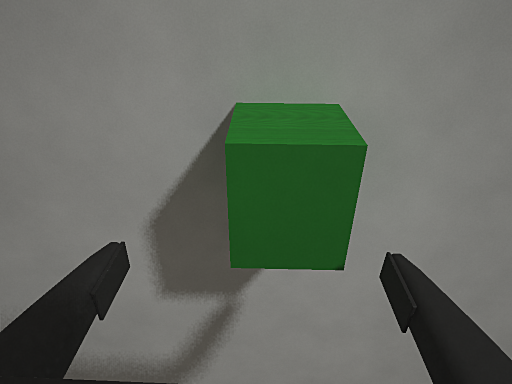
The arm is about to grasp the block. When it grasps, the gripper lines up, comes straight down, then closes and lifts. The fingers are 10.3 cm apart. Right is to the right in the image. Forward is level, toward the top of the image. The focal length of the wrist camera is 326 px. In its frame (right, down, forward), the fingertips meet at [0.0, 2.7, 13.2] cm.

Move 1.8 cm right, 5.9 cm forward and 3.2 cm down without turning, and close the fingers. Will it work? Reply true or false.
false
